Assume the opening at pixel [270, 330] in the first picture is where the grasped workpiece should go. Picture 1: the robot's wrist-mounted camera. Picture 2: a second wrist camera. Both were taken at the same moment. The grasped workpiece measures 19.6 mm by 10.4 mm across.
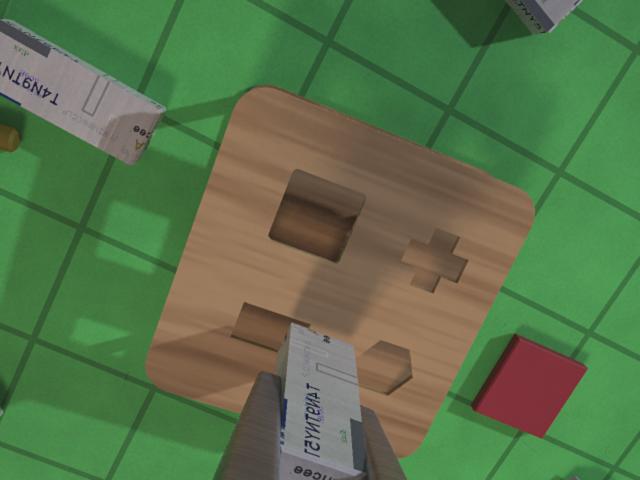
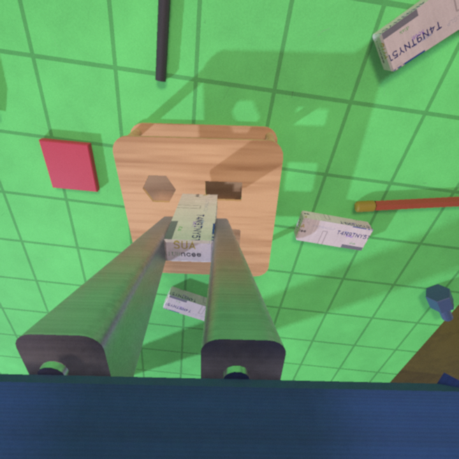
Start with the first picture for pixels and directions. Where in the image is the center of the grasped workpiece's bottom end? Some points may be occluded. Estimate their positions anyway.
(315, 346)

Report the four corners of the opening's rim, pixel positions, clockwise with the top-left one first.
(244, 301), (310, 324), (296, 358), (230, 337)

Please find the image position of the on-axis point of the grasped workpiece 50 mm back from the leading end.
(314, 472)

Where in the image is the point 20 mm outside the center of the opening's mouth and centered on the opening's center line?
(269, 362)

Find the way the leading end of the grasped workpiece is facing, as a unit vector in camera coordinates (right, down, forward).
[0.00, -0.36, 0.93]

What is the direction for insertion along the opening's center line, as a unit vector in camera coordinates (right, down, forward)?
[-0.07, -0.28, 0.96]

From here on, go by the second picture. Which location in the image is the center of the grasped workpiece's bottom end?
(200, 202)

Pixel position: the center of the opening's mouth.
(223, 191)

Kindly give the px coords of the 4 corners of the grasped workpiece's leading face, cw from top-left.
(184, 194), (216, 195), (215, 209), (184, 208)

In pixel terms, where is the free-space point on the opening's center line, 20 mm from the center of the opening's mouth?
(221, 208)

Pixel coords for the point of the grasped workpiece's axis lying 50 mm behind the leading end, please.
(189, 249)

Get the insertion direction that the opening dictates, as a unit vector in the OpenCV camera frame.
[0.03, -0.56, 0.83]

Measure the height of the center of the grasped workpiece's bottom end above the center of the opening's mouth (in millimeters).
8 mm

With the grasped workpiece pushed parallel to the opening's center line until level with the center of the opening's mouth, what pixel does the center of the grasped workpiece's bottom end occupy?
(201, 195)

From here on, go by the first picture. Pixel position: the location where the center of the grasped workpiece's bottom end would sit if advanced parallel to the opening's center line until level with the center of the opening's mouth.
(314, 334)

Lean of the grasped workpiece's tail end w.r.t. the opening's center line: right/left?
left

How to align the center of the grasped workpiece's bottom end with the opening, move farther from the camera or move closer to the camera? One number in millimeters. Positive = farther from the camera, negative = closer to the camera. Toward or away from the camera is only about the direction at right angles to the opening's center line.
-2

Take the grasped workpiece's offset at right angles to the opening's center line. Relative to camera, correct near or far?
Near

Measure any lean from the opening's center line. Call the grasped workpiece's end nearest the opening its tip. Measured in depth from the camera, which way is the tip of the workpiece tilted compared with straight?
Toward the camera

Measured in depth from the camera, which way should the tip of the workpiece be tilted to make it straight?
Away from the camera

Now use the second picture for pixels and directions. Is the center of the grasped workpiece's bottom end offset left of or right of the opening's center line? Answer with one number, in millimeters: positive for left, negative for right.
12

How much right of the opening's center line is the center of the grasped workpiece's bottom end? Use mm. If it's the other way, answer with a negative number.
-12
